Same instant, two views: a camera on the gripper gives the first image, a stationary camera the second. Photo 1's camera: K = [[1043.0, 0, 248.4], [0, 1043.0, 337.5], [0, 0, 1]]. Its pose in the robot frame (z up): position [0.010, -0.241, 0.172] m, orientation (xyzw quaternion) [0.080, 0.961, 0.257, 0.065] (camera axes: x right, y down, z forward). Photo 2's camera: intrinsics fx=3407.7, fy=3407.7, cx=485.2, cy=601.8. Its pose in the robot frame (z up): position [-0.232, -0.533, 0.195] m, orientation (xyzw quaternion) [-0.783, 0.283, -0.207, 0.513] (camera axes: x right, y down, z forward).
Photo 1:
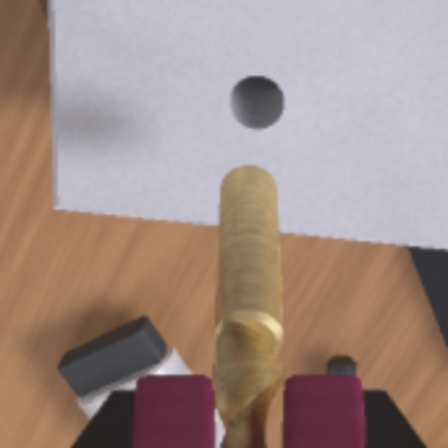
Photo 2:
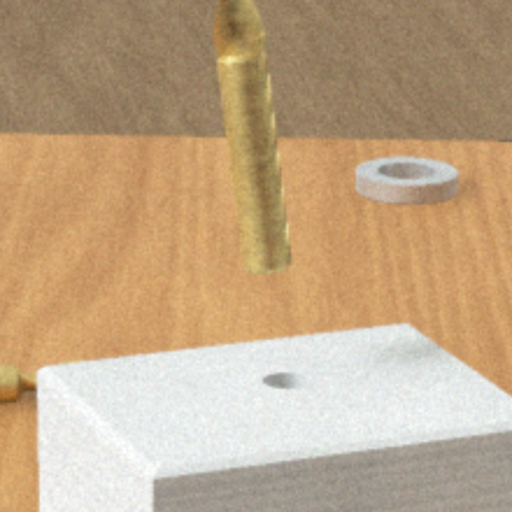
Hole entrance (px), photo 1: (256, 102)
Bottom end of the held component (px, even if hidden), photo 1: (248, 187)
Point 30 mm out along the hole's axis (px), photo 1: (232, 200)
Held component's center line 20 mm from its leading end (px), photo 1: (248, 290)
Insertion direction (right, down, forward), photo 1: [0.08, -0.50, 0.86]
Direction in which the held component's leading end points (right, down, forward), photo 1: [0.00, -0.61, 0.79]
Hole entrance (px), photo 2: (287, 380)
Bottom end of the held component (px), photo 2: (268, 269)
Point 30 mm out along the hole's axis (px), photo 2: (290, 155)
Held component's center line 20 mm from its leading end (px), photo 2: (249, 116)
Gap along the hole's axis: 13.5 mm
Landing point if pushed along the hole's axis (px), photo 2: (267, 368)
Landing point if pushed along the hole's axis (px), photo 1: (258, 145)
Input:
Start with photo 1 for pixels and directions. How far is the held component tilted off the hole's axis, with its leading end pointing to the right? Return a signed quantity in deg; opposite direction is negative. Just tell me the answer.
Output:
-6
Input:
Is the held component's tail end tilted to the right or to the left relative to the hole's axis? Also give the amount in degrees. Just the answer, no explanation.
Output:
6 deg right
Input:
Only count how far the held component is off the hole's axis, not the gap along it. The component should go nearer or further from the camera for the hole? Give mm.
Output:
Nearer, 5.2 mm.
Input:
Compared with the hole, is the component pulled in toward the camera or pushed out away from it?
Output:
Pushed out
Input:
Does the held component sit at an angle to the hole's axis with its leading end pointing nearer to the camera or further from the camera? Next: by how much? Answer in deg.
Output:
6 deg nearer
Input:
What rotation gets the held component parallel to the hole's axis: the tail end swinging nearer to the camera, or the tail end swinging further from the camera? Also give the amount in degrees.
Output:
6 deg nearer
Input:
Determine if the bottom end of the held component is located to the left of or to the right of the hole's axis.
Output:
Right
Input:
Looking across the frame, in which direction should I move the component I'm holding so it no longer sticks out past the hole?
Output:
To the left.
